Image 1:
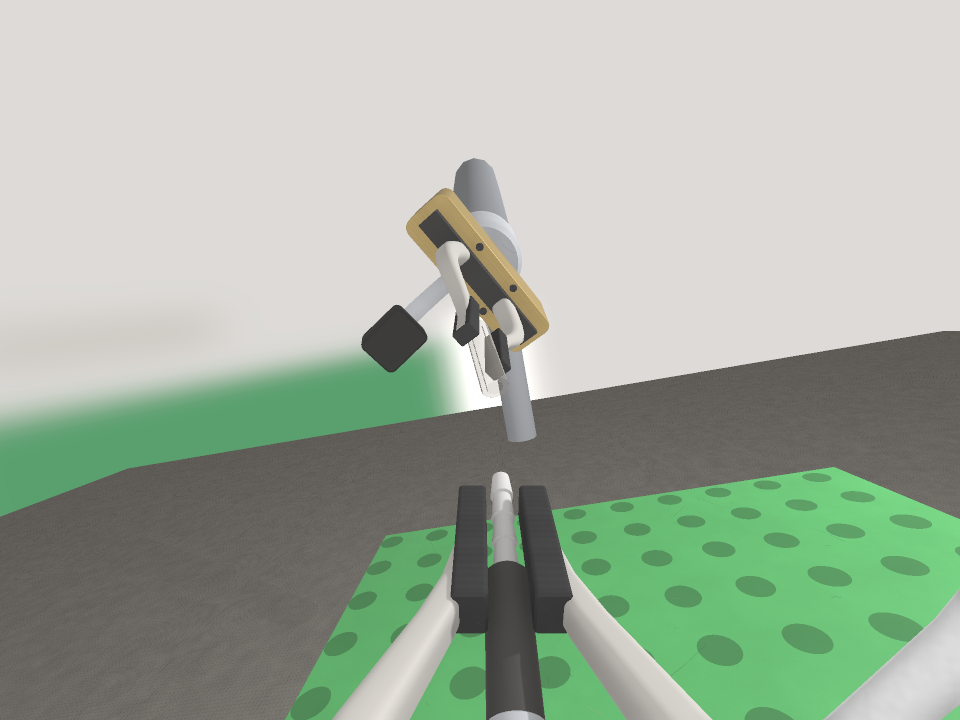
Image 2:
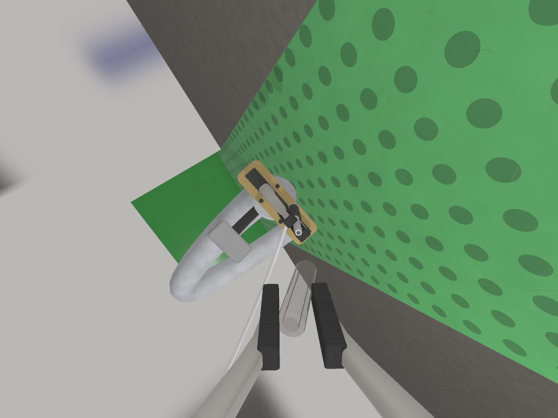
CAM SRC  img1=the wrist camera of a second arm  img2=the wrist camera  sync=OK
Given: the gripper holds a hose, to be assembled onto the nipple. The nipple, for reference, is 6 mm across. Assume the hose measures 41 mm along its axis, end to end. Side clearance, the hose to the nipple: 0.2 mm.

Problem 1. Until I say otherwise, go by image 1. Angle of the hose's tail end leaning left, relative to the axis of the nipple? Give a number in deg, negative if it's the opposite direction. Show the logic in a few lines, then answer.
Leading end at [494, 387]
30 mm back along its center line: [480, 343]
If it were straight, that would be at [492, 353]
The difference has a component of 11.2 px left
At about 2.26 px/mm, that's 11.2 / 2.26 = 5.0 mm
Its tail end leans asin(5.0 / 30) = 10° that way, so its leading end points right
So: 10
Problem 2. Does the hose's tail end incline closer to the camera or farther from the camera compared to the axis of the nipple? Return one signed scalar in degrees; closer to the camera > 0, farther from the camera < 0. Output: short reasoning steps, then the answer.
Leading end at [494, 387]
30 mm back along its center line: [480, 343]
If it were straight, that would be at [492, 353]
The difference has a component of 11.2 px closer to the camera
At about 2.04 px/mm, that's 11.2 / 2.04 = 5.5 mm
Its tail end leans asin(5.5 / 30) = 11° that way, so its leading end points farther from the camera
So: 11
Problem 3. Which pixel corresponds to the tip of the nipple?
[500, 478]
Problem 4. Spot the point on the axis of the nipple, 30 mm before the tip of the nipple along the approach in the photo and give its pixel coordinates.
[496, 416]
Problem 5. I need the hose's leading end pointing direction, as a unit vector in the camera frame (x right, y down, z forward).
[0.18, 0.60, -0.78]
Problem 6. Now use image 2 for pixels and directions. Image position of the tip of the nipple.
[298, 232]
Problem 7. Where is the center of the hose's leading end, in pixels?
[306, 269]
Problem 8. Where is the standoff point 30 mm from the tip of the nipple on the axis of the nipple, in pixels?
[302, 252]
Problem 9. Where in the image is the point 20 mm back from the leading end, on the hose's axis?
[299, 291]
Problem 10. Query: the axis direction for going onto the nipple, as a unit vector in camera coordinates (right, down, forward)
[0.00, -0.30, 0.95]
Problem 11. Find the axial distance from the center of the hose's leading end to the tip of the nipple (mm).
49.4
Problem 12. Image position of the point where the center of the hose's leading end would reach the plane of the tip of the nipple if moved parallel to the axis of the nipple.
[298, 232]
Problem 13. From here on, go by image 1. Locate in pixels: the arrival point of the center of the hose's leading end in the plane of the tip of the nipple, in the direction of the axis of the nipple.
[500, 478]
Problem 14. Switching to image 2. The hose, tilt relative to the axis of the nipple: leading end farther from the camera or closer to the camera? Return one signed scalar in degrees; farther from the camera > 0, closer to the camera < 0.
4
